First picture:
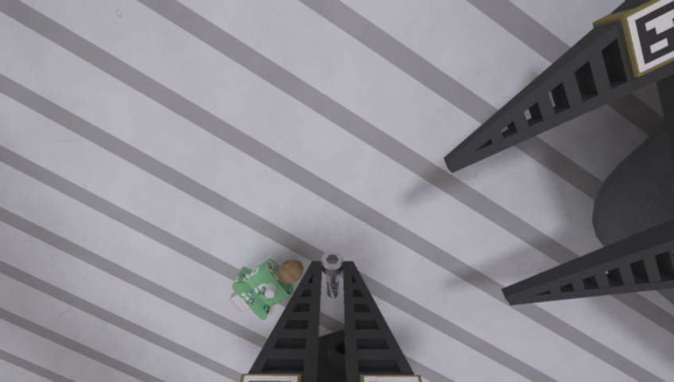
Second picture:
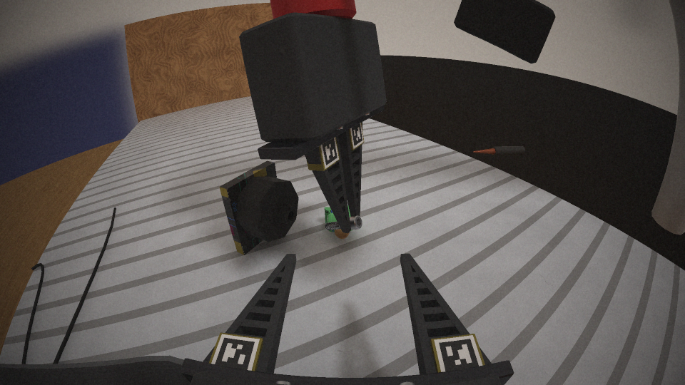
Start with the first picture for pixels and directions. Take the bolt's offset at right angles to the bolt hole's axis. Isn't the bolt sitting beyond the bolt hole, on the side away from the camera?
Yes

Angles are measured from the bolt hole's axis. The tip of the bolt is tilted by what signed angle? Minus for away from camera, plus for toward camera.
-24.7°

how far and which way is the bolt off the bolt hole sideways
4 mm left
